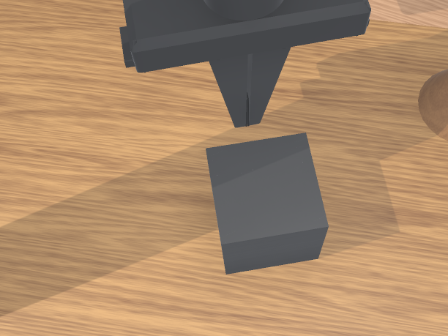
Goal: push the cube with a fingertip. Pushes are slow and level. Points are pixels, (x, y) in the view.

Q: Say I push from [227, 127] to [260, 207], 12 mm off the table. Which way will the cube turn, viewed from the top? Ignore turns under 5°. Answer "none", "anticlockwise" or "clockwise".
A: none
